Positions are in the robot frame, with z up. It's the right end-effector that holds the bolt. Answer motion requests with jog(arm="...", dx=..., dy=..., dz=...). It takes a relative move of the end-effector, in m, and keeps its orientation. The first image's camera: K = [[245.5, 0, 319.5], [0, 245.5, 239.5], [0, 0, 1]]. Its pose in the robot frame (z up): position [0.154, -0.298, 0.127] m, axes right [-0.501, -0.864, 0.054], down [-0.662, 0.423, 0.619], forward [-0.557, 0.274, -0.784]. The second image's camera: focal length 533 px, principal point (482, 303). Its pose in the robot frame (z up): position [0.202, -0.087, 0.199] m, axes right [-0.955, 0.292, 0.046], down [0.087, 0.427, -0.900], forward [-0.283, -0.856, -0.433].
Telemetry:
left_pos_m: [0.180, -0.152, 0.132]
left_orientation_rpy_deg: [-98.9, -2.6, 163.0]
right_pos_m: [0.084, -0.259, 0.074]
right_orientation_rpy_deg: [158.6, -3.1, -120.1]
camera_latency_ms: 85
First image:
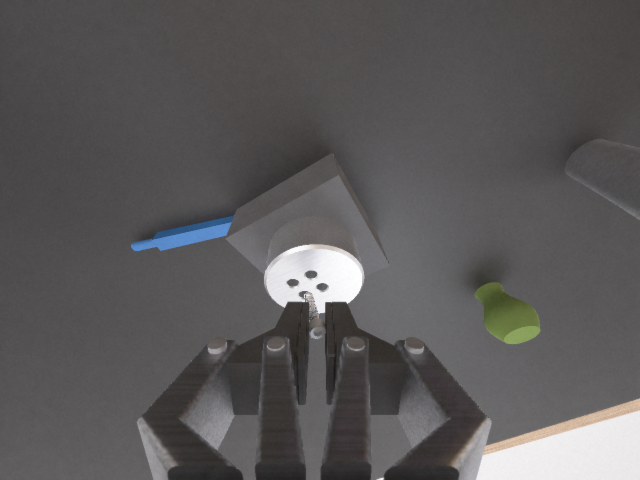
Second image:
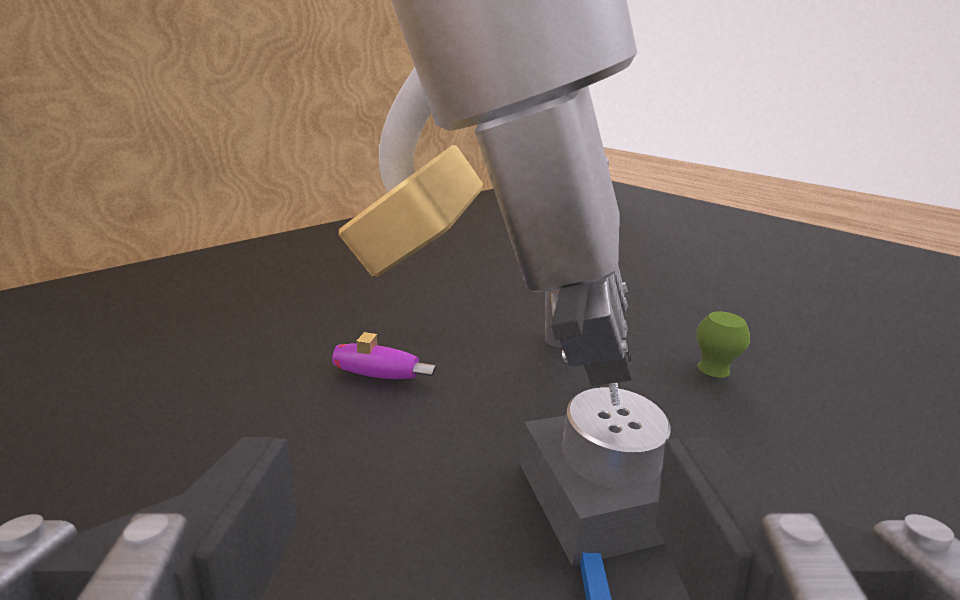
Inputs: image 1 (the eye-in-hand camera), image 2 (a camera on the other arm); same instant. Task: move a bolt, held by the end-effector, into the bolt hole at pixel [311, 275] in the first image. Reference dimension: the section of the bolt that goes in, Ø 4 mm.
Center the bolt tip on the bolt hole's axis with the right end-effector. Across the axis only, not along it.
jog(arm="right", dx=0.003, dy=-0.003, dz=0.000)

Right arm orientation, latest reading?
[158.6, -3.1, -120.1]

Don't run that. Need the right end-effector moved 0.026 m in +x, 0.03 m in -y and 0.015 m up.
jog(arm="right", dx=0.026, dy=-0.030, dz=0.015)
